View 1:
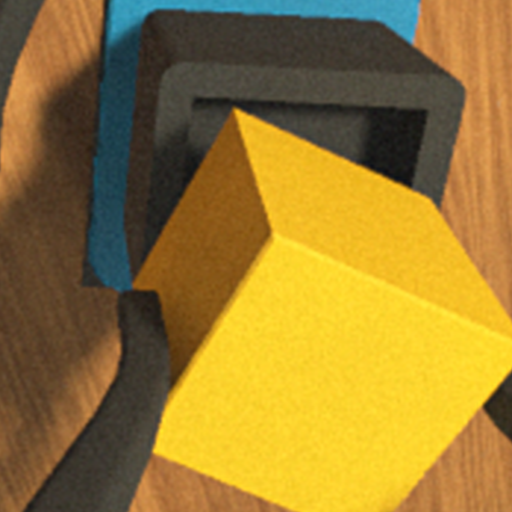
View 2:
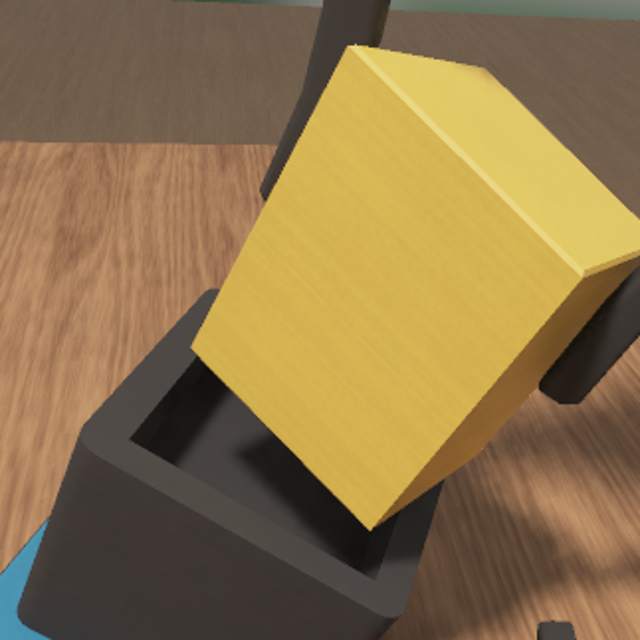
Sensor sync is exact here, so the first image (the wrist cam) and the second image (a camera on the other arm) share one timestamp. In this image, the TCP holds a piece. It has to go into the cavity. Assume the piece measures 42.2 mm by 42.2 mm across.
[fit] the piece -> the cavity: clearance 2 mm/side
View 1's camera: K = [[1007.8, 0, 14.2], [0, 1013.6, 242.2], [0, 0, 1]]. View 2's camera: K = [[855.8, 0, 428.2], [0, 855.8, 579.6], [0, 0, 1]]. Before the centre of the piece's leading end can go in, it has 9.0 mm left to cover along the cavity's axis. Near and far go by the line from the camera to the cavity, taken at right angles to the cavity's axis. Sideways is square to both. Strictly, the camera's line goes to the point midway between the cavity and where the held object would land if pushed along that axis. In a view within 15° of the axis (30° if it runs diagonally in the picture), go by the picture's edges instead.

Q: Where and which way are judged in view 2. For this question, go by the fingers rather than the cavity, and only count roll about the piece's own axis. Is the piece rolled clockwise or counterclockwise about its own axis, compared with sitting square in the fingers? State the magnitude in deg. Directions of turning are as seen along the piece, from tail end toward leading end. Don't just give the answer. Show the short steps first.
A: Across its leading end, its midline runs from (268, 331) to (424, 489)
Square in the fingers, that would run from (248, 343) to (437, 471)
So it's rolled about 21° clockwise
So: clockwise, 21°
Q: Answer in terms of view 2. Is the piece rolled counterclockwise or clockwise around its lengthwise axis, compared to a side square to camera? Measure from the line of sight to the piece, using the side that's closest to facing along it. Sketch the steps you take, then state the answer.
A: Across its leading end, its midline runs from (268, 331) to (424, 489)
Square to the camera, that would run from (252, 339) to (435, 476)
So it's rolled about 16° clockwise
So: clockwise
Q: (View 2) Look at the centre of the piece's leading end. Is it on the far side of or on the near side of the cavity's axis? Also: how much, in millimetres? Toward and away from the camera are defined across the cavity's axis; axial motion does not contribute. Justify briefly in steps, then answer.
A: View 2: leading end at (346, 409), cavity at (298, 438)
View 1: leading end at (274, 242), cavity at (292, 211)
Let g be the gap along the axis, d the offset away from view 2's camera, and s the offset to the right in view 2
s ≈ 4.7 mm
In view 2 it looks 9.1 mm out along the axis: 0.79 g + 0.61 d - 0.01 s = 9.1
In view 1 it looks -5.7 mm across the axis (right is positive): -0.59 d - 0.81 s = -5.7
Solving: g = 9.1 mm, d = 3.2 mm
So: far side, 3.2 mm
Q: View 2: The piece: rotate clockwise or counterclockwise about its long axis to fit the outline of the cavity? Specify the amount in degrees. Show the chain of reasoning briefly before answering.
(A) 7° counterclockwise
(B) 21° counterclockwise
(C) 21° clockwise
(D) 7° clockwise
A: Across its leading end, its midline runs from (268, 331) to (424, 489)
Matched to the cavity, that would run from (248, 343) to (437, 471)
So it's rolled about 21° clockwise
So: B
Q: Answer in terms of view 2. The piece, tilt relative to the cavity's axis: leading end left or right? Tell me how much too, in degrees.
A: left, 3°
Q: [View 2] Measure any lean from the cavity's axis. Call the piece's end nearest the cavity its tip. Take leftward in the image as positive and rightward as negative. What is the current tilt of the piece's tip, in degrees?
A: 3°
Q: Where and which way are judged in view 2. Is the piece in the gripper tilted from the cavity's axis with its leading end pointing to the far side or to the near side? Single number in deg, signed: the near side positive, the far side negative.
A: 2
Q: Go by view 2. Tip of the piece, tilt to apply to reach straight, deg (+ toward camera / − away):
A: -2°
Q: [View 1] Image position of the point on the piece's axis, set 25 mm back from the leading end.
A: (295, 306)
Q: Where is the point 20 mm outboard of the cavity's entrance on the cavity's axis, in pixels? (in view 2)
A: (345, 358)
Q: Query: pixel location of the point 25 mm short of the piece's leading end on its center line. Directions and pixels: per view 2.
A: (421, 304)
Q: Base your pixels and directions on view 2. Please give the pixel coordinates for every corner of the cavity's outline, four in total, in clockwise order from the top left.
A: (231, 314), (426, 437), (375, 581), (128, 439)
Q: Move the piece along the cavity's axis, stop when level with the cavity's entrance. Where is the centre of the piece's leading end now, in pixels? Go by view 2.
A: (325, 442)
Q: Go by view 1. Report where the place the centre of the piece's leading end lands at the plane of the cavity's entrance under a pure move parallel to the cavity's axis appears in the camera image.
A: (266, 224)
